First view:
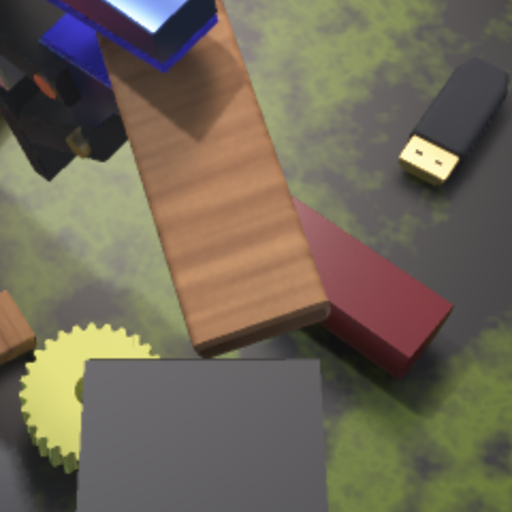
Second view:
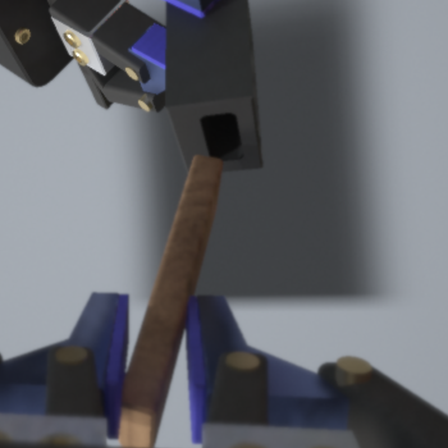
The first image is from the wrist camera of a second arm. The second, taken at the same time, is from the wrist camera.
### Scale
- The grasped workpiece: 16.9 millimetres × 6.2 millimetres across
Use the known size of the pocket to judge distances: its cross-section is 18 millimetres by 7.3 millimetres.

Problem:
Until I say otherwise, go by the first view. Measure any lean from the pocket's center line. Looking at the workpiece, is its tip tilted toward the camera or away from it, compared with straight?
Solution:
away

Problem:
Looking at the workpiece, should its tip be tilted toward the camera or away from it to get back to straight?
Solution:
toward

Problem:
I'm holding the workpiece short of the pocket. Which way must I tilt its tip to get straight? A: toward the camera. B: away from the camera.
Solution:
A

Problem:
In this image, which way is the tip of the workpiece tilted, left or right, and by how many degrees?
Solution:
Right, 16.1 degrees

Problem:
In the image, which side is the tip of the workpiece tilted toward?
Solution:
Right

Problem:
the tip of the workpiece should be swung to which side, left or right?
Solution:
left

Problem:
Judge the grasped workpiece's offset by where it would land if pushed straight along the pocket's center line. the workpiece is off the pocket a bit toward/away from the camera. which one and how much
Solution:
toward, 4.6 mm

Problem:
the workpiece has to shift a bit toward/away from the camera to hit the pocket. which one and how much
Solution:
away, 4.6 mm

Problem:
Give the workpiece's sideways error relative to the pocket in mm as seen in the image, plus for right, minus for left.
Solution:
+8.3 mm

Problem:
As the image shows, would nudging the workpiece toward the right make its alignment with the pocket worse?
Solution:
Yes

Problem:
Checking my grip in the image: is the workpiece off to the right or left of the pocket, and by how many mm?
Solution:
Right, 8.3 mm
